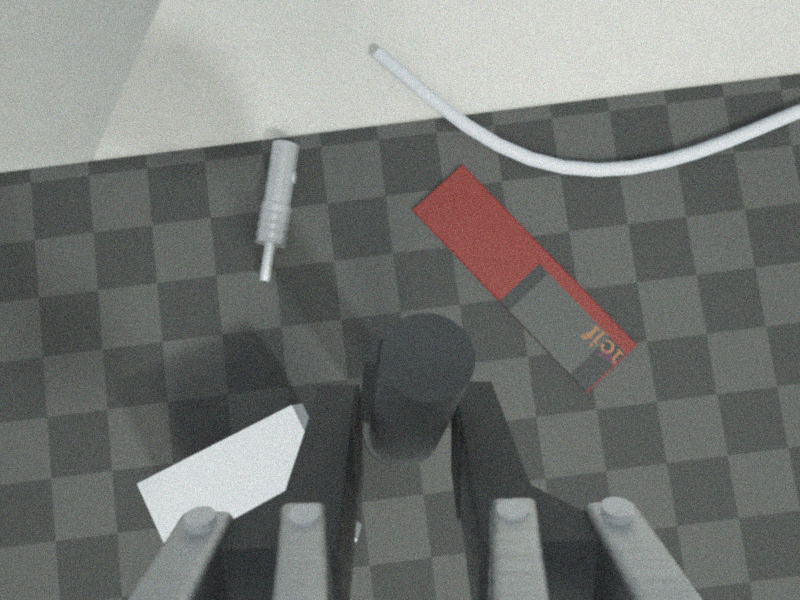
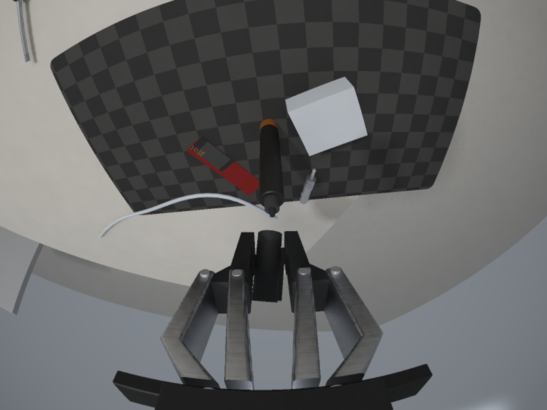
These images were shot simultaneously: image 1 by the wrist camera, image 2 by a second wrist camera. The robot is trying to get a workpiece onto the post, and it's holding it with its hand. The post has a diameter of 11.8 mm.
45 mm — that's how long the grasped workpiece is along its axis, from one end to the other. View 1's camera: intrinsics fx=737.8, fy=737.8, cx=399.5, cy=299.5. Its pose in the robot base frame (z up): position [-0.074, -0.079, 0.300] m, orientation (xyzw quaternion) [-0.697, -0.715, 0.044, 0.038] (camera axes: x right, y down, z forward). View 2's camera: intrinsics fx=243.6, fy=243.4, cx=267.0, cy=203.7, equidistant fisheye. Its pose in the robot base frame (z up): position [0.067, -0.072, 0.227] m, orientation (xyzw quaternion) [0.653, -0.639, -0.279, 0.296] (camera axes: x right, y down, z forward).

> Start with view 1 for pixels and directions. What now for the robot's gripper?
Swing the workpiece's rear end 5.3° left and 19.5° toward the bottom of the picture, pivoting on its leading end. Shift the workpiece 1.8 mm left and 1.5 mm toward the bottom of the picture. Then slide it straight on.
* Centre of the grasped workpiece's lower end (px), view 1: [404, 431]
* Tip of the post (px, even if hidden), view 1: [396, 434]
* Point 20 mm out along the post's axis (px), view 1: [395, 440]
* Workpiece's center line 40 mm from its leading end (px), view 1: [424, 366]
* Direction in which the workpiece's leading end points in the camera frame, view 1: [-0.08, 0.44, 0.89]
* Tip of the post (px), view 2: [272, 215]
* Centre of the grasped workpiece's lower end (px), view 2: [270, 233]
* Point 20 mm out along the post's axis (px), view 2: [273, 240]
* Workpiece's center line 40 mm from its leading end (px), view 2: [265, 294]
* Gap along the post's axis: 13.6 mm
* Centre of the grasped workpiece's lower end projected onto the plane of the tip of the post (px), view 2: [269, 217]
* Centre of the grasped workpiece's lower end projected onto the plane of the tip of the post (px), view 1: [404, 427]
